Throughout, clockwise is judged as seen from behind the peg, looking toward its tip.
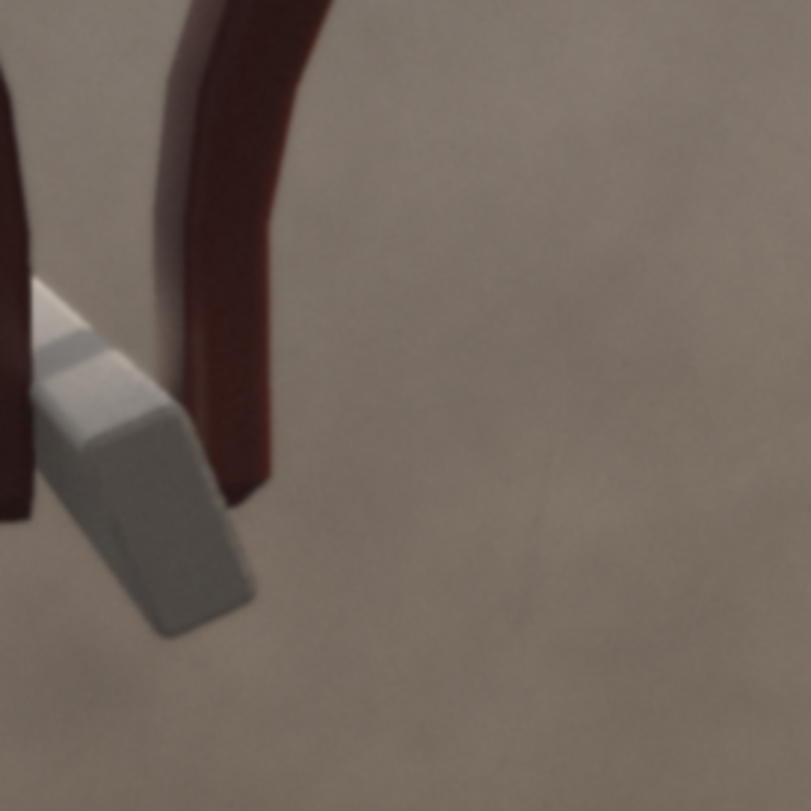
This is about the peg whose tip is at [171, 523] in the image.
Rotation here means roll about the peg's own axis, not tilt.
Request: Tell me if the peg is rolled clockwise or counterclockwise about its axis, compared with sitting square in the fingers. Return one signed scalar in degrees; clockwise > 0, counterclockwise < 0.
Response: +21
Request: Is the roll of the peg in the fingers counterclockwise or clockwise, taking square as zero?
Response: clockwise
